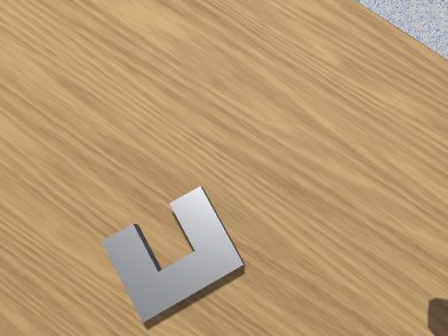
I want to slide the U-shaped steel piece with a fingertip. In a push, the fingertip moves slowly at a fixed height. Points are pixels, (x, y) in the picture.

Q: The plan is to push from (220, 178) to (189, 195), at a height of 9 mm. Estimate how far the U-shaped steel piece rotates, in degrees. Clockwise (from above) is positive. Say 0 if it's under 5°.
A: -11
